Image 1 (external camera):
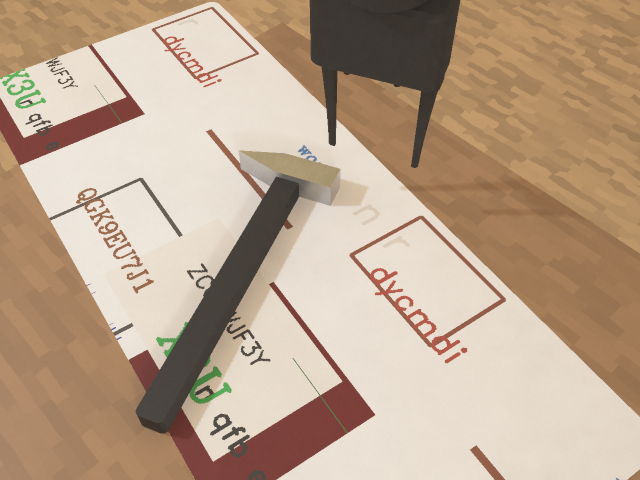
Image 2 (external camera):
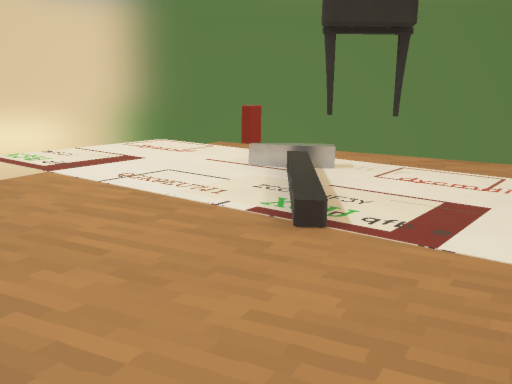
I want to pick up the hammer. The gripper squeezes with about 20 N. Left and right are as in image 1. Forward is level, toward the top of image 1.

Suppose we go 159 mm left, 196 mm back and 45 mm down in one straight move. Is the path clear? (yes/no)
yes
